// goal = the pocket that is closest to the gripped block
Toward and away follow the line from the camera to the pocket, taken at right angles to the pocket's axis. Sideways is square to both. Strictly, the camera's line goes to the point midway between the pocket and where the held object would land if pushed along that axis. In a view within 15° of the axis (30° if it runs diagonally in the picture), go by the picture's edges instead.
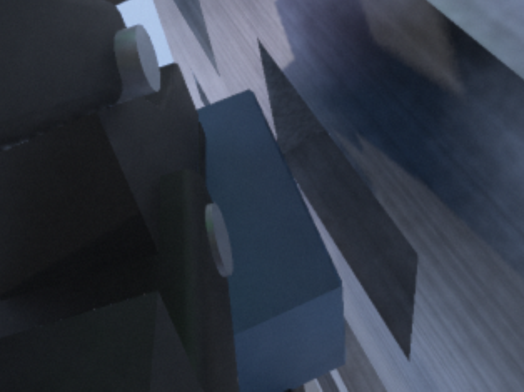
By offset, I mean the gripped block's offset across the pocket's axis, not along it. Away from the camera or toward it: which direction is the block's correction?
Toward the camera.
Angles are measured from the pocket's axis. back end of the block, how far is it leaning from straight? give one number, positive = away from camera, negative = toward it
+2°
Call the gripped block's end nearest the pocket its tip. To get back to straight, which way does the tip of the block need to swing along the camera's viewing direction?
Away from the camera
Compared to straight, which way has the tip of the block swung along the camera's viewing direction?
Toward the camera
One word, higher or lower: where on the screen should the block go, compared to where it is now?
higher
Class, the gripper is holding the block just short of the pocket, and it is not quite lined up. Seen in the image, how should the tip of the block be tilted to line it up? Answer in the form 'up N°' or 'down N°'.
up 7°
